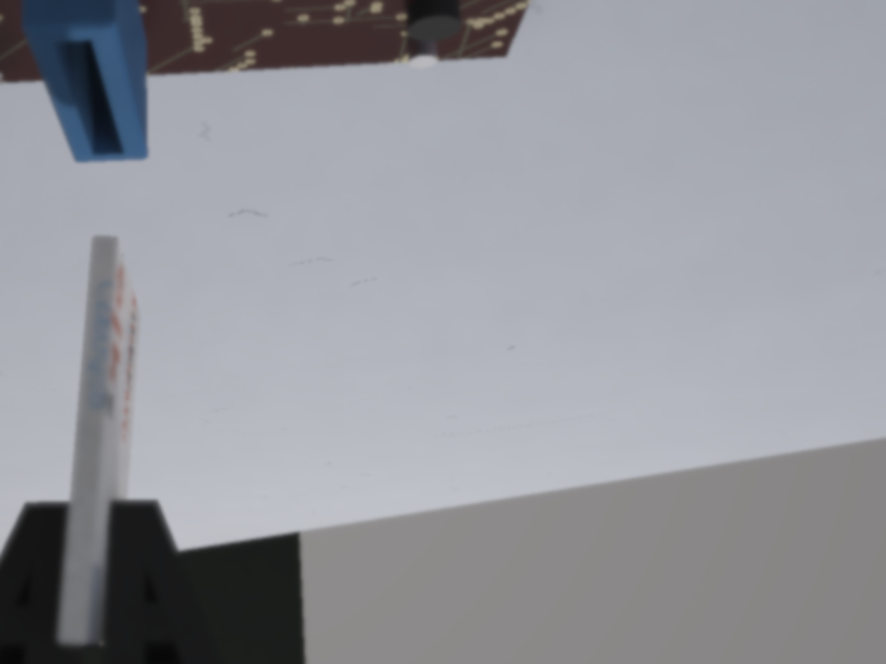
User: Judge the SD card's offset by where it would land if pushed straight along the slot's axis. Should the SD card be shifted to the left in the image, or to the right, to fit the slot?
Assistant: It should be shifted to the left.
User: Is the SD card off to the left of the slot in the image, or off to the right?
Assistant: It's off to the right.
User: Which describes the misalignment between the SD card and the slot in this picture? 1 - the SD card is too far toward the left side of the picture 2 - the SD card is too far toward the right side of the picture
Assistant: 2
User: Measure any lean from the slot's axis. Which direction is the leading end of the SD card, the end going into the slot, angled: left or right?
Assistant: right
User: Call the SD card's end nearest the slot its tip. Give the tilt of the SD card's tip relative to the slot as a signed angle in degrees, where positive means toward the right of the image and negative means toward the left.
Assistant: +4.7°
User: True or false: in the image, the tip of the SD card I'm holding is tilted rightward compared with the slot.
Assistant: True
